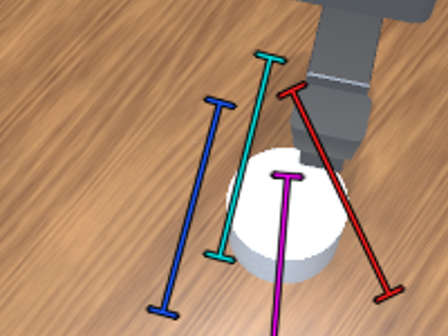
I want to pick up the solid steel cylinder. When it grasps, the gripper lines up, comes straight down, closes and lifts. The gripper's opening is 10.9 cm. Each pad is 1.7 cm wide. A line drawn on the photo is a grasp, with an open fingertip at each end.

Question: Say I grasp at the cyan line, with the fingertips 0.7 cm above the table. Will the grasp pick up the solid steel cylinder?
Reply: No
